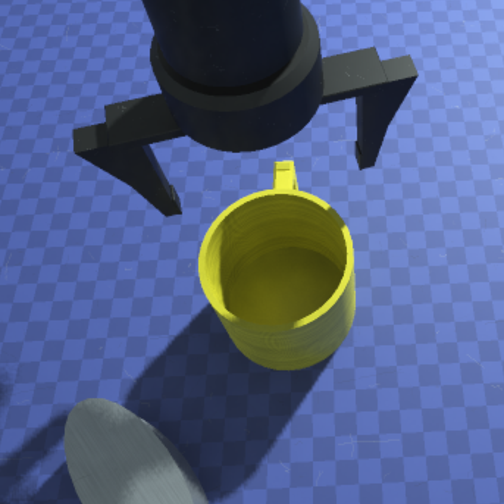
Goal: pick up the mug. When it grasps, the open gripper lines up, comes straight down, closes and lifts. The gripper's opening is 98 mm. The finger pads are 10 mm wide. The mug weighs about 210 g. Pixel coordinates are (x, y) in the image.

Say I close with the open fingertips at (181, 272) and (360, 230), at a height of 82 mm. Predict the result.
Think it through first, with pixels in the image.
Way in: clear.
Between the pads: nothing. They close 5 mm short of it.
Answer: The fingers miss it, and close on air.
